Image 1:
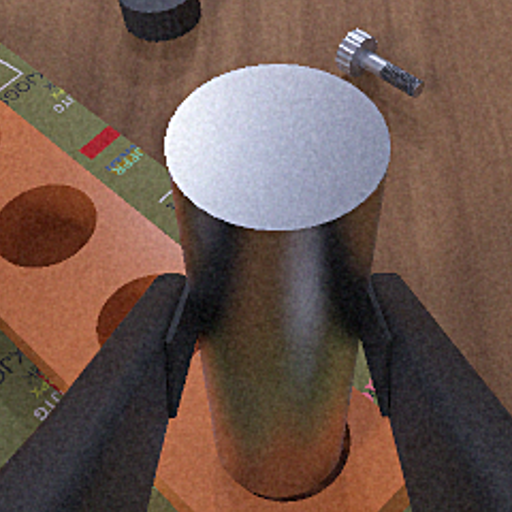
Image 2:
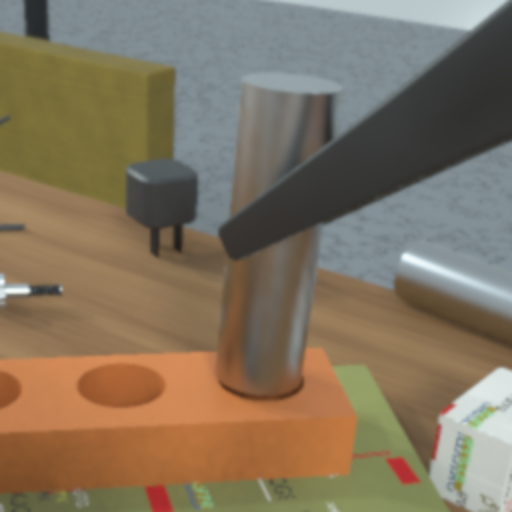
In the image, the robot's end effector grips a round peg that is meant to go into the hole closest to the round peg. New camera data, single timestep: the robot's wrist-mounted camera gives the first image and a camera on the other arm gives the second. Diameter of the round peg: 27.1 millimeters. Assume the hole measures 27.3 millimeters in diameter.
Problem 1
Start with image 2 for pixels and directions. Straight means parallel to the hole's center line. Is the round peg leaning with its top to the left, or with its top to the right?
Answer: Top to the right
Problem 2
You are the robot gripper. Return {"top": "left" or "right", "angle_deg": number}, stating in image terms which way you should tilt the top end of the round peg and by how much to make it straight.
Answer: {"top": "left", "angle_deg": 2}
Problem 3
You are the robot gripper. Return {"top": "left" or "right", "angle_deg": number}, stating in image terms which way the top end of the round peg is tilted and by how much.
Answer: {"top": "right", "angle_deg": 2}
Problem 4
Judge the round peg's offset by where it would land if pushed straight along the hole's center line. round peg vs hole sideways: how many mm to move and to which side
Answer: 1 mm, right
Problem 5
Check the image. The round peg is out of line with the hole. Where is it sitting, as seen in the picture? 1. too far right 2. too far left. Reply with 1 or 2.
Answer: 2
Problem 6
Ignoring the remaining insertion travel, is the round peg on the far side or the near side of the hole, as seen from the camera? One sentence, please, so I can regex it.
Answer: It is on the near side.
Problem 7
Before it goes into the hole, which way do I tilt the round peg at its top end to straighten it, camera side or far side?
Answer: Camera side
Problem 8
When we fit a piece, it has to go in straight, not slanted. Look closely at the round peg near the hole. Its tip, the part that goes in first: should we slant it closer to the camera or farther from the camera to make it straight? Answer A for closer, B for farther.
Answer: B
